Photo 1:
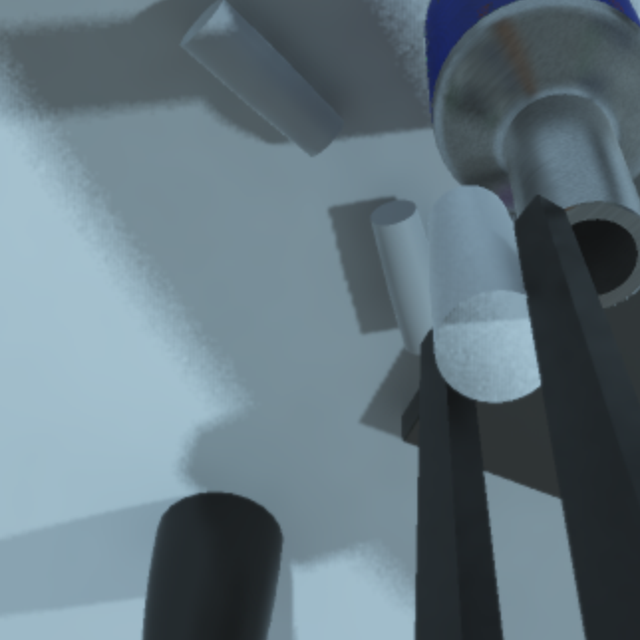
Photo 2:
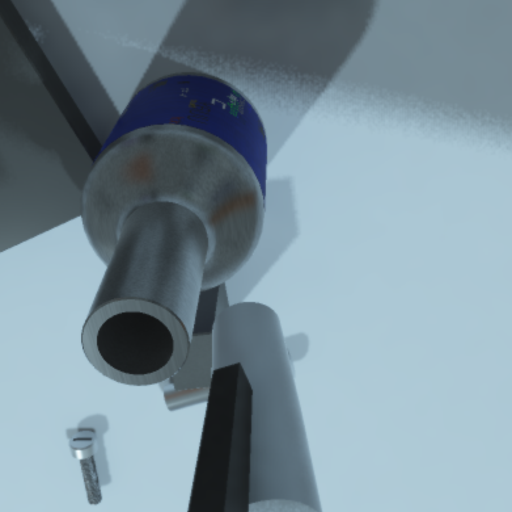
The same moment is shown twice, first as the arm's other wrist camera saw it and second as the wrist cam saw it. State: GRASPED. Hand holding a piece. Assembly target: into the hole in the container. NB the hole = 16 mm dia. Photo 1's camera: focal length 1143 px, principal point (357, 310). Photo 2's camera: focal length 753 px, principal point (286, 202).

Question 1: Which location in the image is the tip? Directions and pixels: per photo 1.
(468, 223)

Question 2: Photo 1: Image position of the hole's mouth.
(591, 258)

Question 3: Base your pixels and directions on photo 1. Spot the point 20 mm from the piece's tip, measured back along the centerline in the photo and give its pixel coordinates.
(479, 272)

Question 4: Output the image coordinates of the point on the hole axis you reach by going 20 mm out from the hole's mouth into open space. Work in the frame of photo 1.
(610, 324)

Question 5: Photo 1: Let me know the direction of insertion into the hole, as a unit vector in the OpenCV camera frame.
[0.02, -0.56, 0.83]

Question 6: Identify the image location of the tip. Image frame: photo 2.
(246, 328)

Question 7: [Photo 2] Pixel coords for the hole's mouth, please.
(135, 343)

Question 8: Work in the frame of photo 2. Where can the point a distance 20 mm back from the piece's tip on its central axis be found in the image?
(255, 407)

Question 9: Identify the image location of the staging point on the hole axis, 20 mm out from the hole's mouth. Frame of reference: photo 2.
(116, 408)

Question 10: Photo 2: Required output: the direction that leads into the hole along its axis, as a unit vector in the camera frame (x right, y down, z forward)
[-0.01, -0.43, 0.90]

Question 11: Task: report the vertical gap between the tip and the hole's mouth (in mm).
9 mm

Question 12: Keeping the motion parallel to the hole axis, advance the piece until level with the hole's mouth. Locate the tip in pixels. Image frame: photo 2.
(248, 302)

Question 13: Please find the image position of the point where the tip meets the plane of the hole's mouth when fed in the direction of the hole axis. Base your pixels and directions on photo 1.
(464, 197)

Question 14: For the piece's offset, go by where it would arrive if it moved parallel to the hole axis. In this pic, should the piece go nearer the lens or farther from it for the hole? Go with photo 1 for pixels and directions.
Farther

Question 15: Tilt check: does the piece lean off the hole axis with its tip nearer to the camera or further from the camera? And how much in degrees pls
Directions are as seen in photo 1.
further, 8.5°

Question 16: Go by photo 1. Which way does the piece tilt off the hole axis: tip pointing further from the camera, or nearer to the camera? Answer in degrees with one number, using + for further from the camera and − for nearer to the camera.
8.5

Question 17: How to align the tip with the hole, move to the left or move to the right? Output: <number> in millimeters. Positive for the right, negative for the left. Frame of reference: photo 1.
19

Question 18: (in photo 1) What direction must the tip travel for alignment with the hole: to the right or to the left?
right

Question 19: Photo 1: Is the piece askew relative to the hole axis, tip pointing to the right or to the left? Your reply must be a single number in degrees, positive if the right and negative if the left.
-3.1

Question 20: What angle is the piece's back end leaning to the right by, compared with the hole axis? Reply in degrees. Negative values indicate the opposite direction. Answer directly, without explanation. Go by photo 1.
3.1
